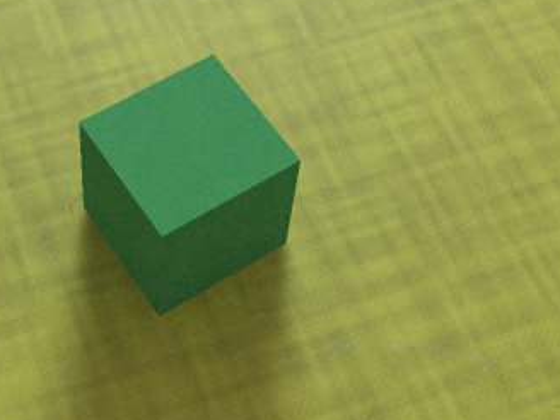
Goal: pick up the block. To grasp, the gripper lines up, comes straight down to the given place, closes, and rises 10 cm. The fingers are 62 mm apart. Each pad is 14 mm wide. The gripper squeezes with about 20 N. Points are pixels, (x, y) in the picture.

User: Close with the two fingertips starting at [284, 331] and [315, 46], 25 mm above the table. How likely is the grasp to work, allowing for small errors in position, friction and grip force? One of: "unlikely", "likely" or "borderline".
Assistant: unlikely
